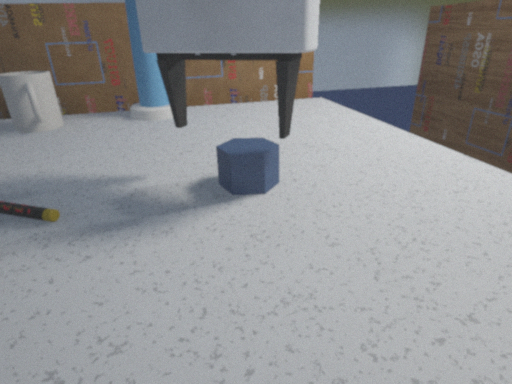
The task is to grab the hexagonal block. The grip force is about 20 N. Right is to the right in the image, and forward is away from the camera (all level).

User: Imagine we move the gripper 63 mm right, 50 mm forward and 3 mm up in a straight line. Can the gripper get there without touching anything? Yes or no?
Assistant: Yes
